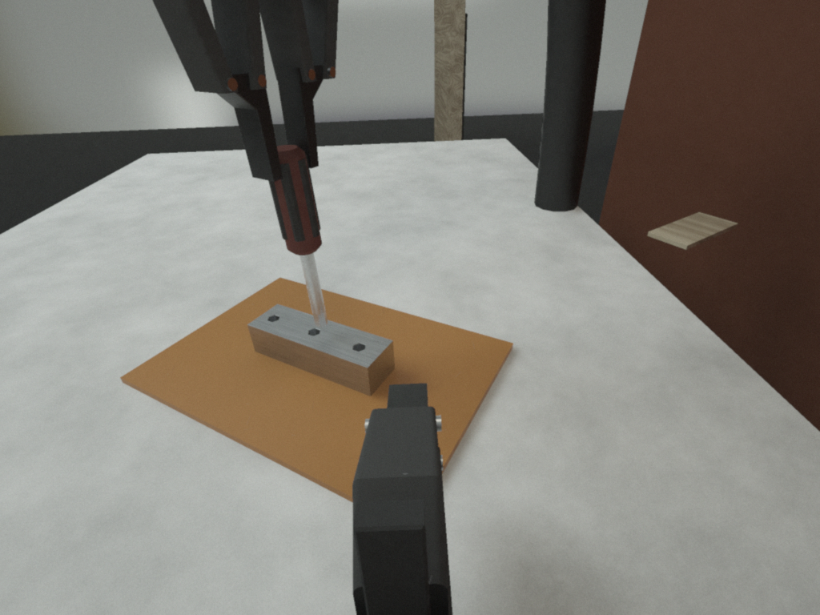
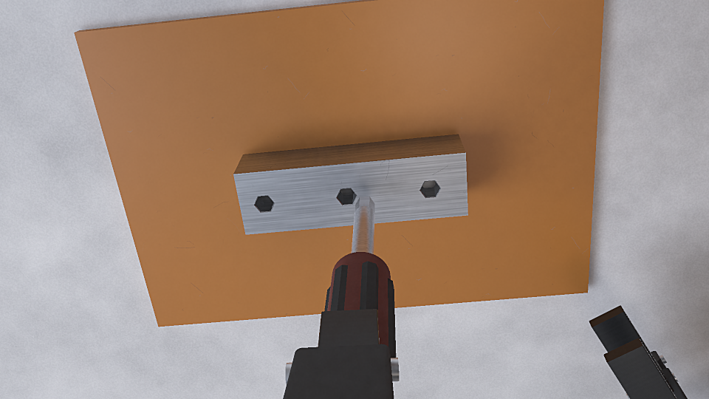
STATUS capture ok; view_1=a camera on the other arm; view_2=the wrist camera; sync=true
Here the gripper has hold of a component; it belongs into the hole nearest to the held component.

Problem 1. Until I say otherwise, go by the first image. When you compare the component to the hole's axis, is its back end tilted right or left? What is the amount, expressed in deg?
left, 2°
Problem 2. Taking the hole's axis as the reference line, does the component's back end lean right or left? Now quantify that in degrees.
left, 2°
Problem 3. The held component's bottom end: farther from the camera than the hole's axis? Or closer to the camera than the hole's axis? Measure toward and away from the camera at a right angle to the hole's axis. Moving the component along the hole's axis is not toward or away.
closer
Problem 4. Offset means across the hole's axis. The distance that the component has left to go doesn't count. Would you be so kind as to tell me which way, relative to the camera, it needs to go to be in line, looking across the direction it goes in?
Away from the camera
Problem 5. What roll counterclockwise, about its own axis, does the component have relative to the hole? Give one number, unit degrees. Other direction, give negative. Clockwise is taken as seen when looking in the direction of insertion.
-3
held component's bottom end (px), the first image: [321, 324]
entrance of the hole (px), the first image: [314, 331]
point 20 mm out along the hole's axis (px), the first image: [309, 305]
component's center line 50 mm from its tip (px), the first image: [306, 251]
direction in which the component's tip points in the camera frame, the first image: [0.06, 0.83, 0.56]
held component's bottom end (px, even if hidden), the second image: [365, 203]
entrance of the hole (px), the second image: [346, 196]
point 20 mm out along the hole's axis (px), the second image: [345, 218]
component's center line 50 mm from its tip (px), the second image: [361, 270]
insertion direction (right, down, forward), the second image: [0.01, -0.42, 0.91]
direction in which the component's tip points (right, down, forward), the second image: [0.04, -0.44, 0.90]
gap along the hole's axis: 8.5 mm
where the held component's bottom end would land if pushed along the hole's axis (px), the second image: [365, 195]
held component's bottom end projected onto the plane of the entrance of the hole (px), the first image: [323, 335]
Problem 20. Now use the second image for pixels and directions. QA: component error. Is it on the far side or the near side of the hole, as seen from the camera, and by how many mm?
Near side, 1.1 mm
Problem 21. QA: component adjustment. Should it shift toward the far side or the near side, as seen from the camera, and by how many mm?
Far side, 1.1 mm
